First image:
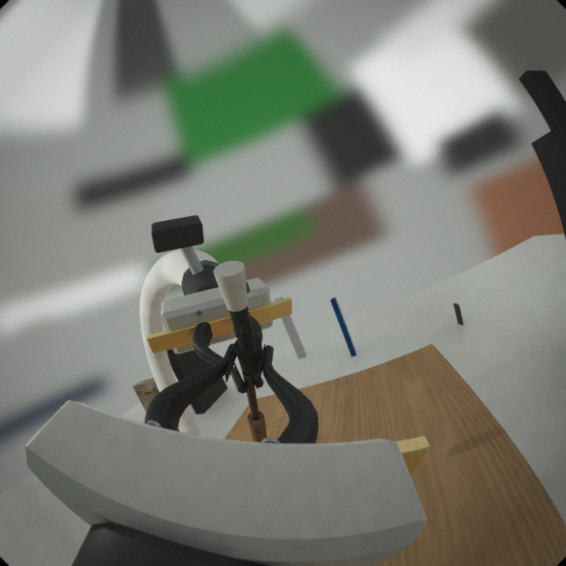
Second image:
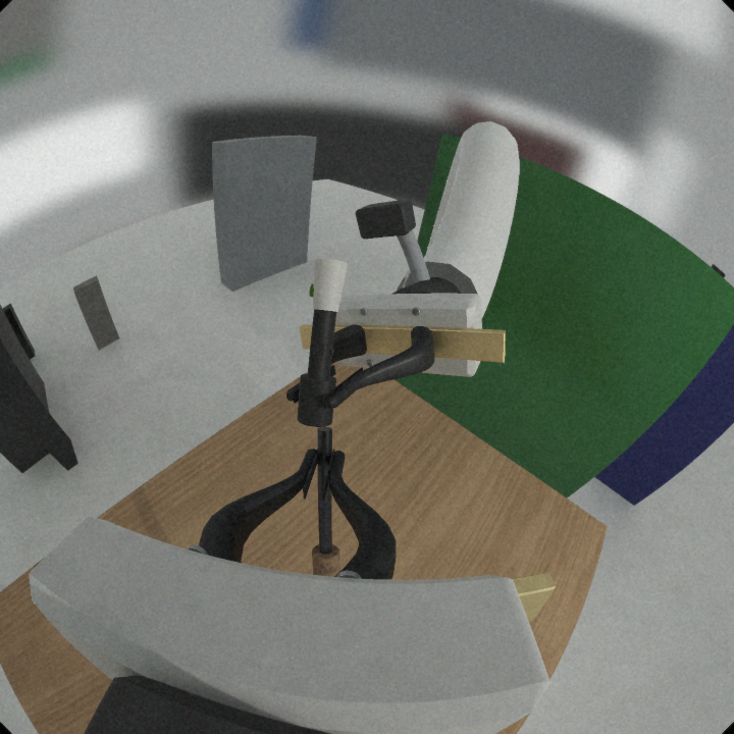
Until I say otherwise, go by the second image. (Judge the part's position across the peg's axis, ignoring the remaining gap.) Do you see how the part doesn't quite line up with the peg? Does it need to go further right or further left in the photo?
It needs to go further right.
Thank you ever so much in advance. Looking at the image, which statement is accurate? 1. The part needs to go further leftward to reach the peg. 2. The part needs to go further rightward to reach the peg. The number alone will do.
2
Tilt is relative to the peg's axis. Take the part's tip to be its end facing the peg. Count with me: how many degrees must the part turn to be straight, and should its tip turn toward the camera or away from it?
3 degrees, toward the camera.
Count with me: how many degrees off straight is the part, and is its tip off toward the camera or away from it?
3 degrees, away from the camera.
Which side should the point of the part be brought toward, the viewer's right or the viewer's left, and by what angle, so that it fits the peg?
The viewer's right, 4°
